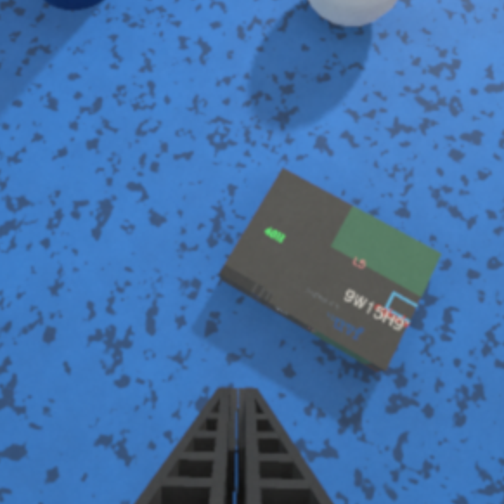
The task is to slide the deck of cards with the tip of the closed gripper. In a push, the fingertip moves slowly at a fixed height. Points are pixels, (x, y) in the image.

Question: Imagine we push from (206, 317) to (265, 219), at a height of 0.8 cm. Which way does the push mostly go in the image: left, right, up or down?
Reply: up

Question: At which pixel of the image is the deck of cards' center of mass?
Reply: (328, 266)

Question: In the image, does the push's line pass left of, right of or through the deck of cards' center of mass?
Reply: Left of it

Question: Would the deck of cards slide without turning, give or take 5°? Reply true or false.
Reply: false
